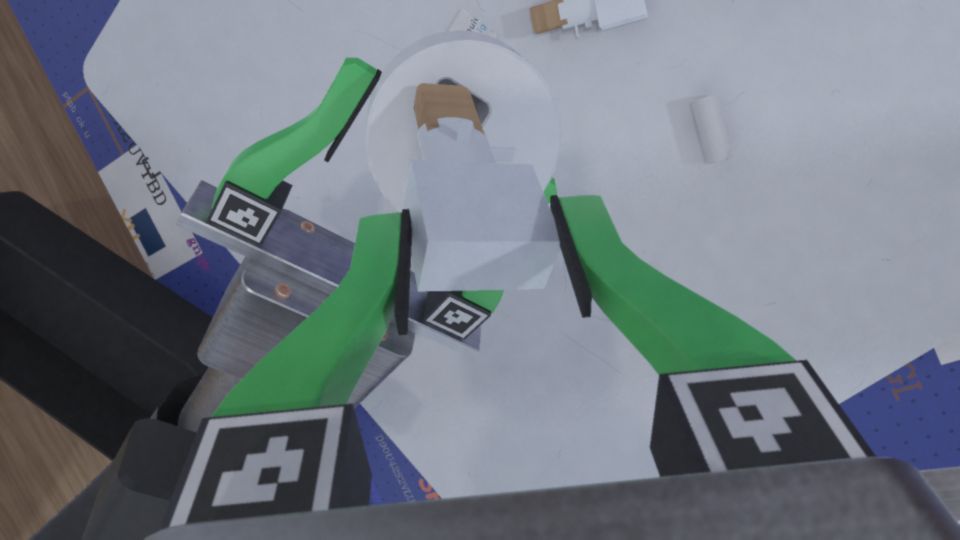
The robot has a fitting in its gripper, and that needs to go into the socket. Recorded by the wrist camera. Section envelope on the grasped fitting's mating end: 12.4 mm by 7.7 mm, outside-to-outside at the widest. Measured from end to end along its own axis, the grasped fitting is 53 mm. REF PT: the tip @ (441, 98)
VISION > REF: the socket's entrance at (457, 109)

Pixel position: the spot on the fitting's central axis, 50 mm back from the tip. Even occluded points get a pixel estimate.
(486, 252)

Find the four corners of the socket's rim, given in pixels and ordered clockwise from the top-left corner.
(442, 75), (493, 107), (471, 140), (422, 110)

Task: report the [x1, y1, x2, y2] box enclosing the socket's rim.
[422, 75, 493, 140]

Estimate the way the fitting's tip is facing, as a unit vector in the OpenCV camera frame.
[-0.20, -0.74, 0.65]

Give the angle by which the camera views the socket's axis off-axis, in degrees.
15°

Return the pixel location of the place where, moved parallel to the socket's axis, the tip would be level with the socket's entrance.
(440, 96)

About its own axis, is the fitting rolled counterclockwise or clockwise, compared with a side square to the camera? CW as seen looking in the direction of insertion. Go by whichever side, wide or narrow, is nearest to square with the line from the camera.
clockwise

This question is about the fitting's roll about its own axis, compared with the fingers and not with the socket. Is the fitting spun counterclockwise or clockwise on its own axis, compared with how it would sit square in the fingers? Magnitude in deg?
clockwise, 15°

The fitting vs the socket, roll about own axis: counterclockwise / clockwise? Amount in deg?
counterclockwise, 25°

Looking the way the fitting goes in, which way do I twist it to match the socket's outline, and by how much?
Clockwise, 25°

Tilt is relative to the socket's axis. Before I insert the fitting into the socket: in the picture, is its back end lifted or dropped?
Dropped

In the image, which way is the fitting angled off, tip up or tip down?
Tip up

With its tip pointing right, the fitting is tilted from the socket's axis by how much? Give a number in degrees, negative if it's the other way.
-4

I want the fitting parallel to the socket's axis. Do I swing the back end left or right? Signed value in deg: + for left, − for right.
4

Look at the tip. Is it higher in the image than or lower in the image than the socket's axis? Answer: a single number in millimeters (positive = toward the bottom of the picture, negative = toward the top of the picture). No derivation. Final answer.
-3.0

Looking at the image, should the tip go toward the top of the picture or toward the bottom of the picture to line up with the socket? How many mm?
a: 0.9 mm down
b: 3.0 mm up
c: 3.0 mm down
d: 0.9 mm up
c

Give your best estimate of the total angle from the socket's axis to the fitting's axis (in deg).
20°
